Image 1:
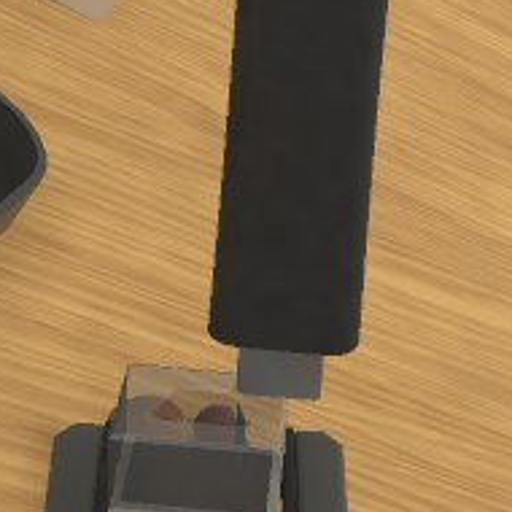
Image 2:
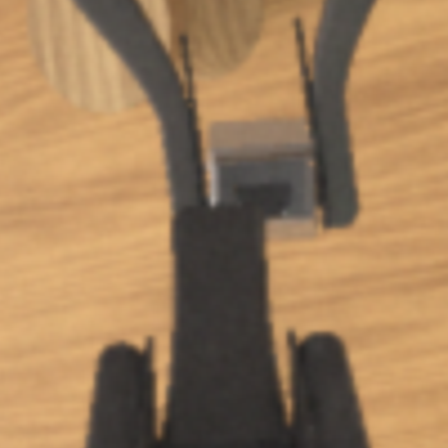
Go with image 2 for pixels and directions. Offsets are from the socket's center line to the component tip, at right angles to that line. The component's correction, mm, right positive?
6.3 mm
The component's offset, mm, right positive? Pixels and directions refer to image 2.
-6.3 mm
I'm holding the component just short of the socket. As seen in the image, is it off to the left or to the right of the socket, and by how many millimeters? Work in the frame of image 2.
To the left, 6.3 mm
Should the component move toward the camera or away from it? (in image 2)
toward
